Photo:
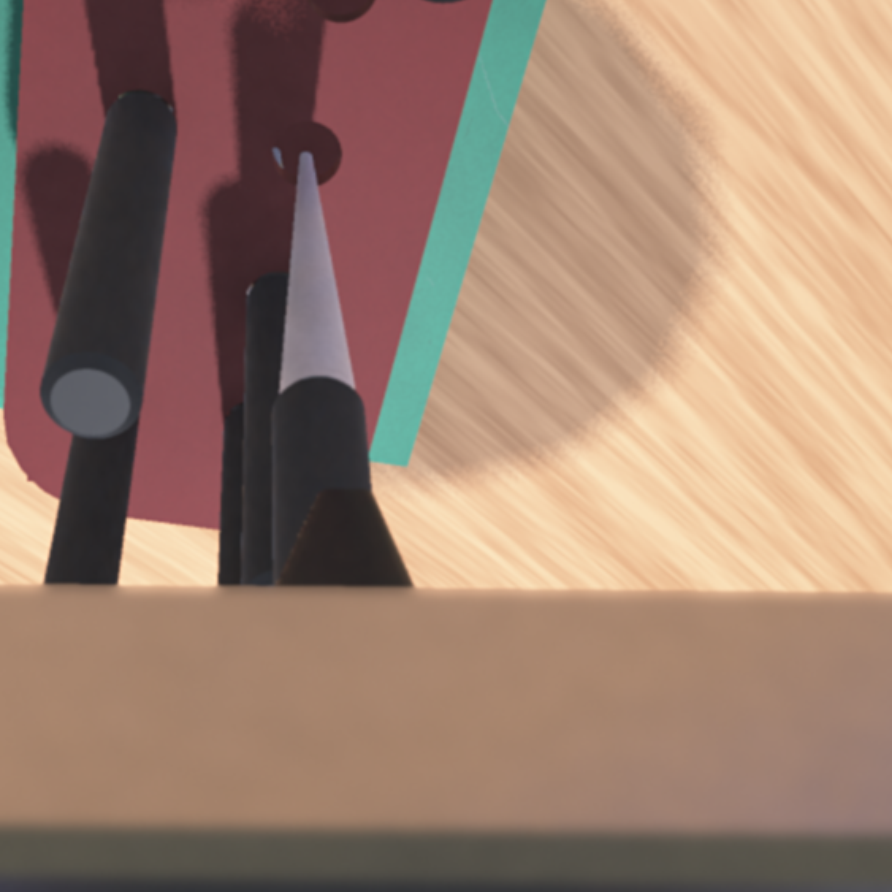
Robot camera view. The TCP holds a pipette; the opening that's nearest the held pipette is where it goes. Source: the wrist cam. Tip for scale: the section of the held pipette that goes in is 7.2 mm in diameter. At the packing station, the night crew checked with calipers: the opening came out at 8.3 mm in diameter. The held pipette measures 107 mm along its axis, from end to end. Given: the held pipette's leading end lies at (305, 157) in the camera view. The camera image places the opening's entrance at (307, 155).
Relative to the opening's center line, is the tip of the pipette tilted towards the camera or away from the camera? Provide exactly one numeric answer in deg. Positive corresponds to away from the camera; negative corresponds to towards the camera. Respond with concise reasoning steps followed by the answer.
Tip at (305, 157)
50 mm back along its center line: (318, 420)
If it were straight, that would be at (321, 387)
The difference has a component of 33.8 px away from the camera
At about 9.5 px/mm, that's 33.8 / 9.5 = 3.6 mm
Its rear end leans asin(3.6 / 50) = 4° that way, so its tip points towards the camera
=> -4
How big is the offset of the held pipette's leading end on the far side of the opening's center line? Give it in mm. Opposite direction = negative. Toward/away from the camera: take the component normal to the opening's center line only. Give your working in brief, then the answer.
Tip at (305, 157), opening at (307, 155)
Gap along the axis ≈ 2.7 mm
Pushed straight in, it lands at (305, 148)
Its miss has a component of 6.7 px towards the camera
Scale that way ≈ 8.1 px/mm
Offset = 6.7 / 8.1 = 0.8 mm
=> -0.8
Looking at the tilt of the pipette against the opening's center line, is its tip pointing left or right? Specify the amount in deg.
1° right
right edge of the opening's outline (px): (342, 152)
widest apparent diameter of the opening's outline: 69 px
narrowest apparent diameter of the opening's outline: 66 px
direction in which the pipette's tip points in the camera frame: [-0.04, -0.69, 0.72]
